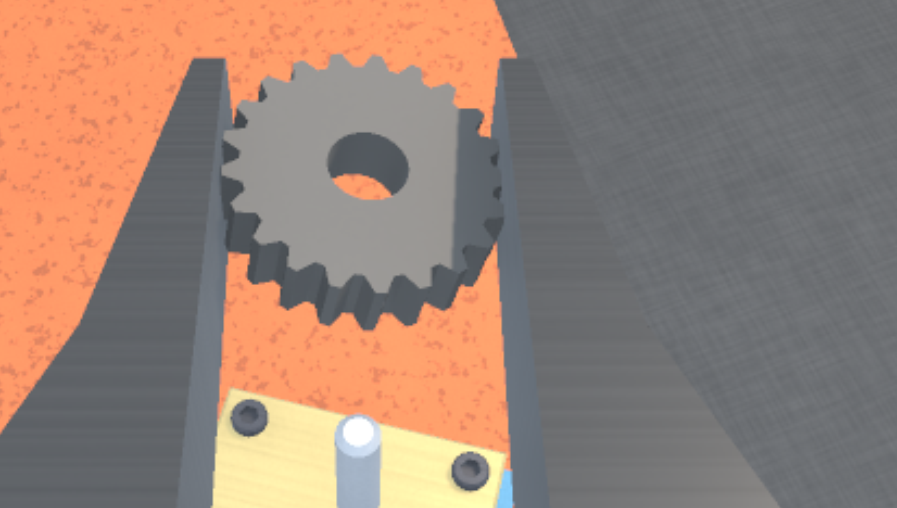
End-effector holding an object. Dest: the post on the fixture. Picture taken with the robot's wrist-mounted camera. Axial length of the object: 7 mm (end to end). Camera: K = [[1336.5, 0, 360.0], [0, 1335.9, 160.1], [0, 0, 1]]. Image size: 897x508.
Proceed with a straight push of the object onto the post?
No. Tilt the object's rear end 9 degrees left, pivoting on its leading end. Move the object 1.6 mm to the near side. Then guide it straight on.
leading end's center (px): [356, 206]
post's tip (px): [358, 431]
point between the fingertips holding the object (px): [362, 96]
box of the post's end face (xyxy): [342, 417, 373, 445]
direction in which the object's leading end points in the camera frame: [-0.16, 0.59, 0.80]
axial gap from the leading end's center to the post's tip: 50.7 mm
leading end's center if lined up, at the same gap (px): [357, 219]
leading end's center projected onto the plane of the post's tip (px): [357, 421]
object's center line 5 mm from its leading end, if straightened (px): [356, 178]
